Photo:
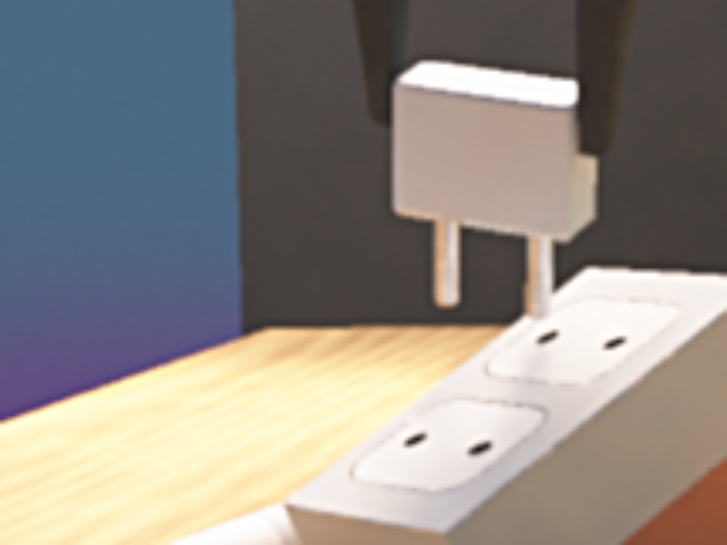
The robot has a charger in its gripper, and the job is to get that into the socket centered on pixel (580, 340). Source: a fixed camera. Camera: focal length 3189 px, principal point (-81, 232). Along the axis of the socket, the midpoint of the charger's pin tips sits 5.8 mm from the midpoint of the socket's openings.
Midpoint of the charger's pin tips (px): (492, 309)
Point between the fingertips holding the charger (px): (489, 137)
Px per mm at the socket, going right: 5.5
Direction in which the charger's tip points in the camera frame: [0.06, 0.93, 0.36]
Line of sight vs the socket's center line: 68 degrees
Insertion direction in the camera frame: [0.45, 0.85, 0.26]
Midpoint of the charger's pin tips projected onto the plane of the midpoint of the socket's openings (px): (504, 335)
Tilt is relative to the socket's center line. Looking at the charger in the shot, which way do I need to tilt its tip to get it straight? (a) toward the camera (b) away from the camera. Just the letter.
a
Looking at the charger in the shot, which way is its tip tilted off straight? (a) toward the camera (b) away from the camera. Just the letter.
b
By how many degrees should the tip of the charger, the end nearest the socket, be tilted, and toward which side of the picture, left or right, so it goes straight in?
23° to the right
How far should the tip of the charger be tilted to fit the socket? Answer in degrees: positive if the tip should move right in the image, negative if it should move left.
+23°
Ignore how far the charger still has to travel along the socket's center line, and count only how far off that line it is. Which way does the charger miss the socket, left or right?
left
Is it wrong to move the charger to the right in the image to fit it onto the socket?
No
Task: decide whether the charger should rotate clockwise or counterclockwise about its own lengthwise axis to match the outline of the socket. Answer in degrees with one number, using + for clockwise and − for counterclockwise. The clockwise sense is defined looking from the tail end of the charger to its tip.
24
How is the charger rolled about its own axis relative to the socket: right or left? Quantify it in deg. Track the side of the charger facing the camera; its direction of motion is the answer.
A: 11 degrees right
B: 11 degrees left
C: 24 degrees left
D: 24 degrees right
D
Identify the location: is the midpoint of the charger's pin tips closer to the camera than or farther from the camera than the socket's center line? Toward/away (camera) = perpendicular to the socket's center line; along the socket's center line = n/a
Farther
